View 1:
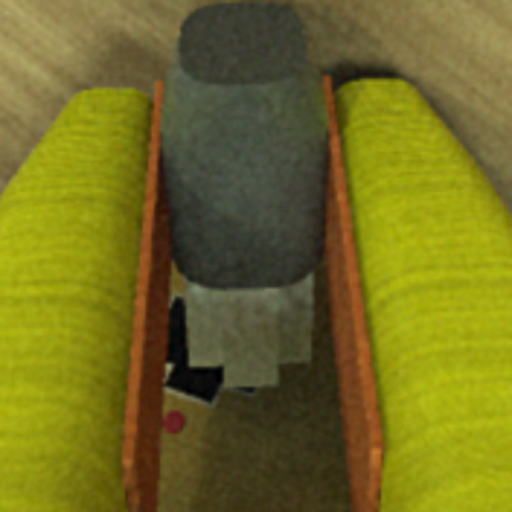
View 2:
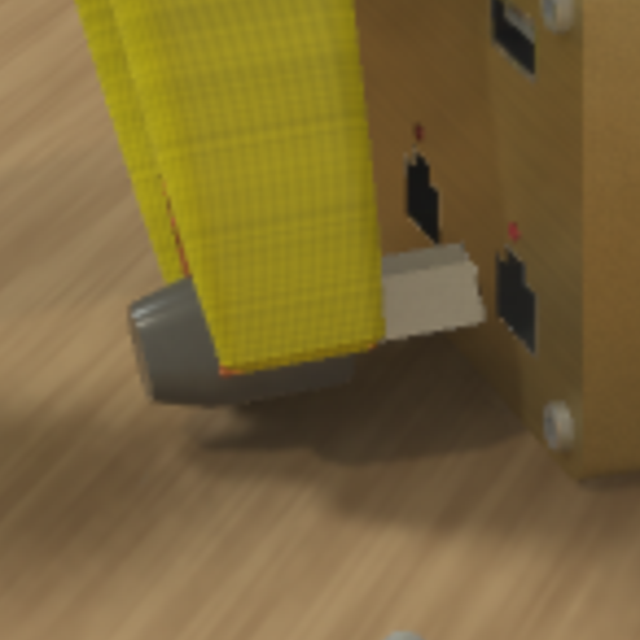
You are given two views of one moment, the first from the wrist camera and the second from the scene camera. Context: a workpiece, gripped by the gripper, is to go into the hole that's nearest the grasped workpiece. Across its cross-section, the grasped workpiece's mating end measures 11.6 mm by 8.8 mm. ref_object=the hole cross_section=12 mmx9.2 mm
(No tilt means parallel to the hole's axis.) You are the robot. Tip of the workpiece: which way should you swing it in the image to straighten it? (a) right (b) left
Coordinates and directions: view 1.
a
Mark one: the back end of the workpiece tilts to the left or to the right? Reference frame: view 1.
right
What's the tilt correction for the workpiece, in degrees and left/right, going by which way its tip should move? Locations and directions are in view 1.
7° right
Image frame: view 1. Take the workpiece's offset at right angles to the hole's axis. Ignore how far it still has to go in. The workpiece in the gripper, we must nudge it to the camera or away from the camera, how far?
Away from the camera, 3 mm.
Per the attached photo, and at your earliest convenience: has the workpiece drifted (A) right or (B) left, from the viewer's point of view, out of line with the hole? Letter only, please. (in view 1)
A
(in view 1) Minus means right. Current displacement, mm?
-4 mm
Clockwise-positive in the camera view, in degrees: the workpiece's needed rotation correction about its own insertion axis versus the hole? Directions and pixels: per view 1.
25°
